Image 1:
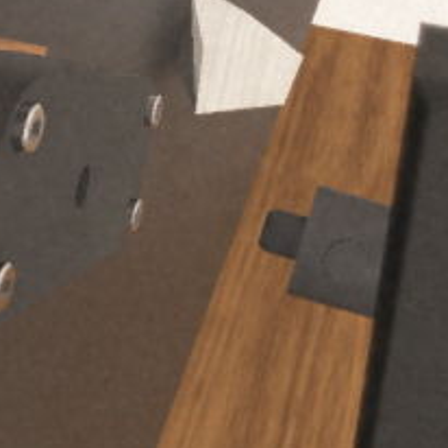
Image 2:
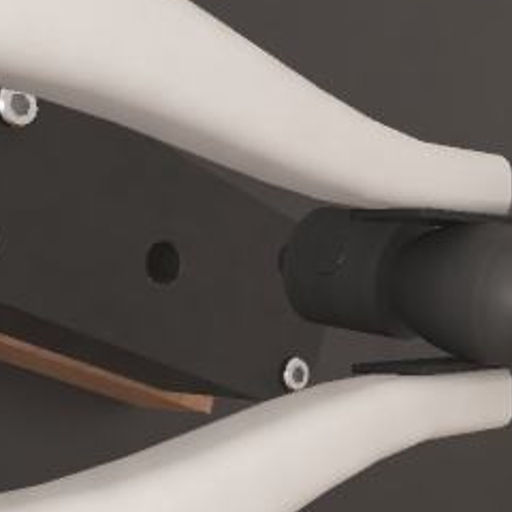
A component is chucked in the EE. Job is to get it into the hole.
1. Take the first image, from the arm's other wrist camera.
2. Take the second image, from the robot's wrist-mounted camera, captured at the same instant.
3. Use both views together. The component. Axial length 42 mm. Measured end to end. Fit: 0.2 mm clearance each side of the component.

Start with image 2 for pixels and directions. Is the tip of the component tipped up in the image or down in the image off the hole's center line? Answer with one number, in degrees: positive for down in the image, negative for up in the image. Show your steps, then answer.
Tip at x=290, y=259
30 mm back along its center line: x=489, y=293
If it were straight, that would be at x=491, y=268
The difference has a component of 24.2 px down in the image
At about 8.45 px/mm, that's 24.2 / 8.45 = 2.9 mm
Its rear end leans asin(2.9 / 30) = 6° that way, so its tip points up in the image
So: -6
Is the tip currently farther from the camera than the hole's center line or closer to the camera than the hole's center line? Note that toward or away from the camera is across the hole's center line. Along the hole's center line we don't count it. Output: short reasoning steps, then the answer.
Image 2: tip at x=290, y=259, hole at x=164, y=263
Image 1: tip at x=263, y=227, hole at x=83, y=187
Let g be the gap along the axis, d the offset away from image 2's camera, and s the offset downward in image 2
s ≈ -1.3 mm
In image 2 it looks 14.8 mm out along the axis: 0.7 g + 0.71 d = 14.8
In image 1 it looks 23.2 mm out along the axis: 0.97 g + 0.23 d + 0.12 s = 23.2
Solving: g = 25.0 mm, d = -3.8 mm
So: Closer
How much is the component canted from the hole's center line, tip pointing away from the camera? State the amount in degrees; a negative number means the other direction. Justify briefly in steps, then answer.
If it were straight, the component would be seen about 49° from end-on
It's seen about 49° from end-on
Its rear end leans 49 - 49 = 0°
So: 0
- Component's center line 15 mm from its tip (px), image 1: x=373, y=259
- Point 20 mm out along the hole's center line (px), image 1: x=230, y=216
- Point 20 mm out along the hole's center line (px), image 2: x=279, y=269
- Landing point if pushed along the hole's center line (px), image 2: x=143, y=252
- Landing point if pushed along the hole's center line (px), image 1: x=74, y=190
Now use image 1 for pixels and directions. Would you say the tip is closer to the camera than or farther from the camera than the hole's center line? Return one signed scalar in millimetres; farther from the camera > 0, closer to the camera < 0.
-4.0
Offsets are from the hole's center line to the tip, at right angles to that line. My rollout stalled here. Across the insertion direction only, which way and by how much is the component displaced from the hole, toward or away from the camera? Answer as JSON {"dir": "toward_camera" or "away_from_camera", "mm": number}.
{"dir": "toward_camera", "mm": 4.0}
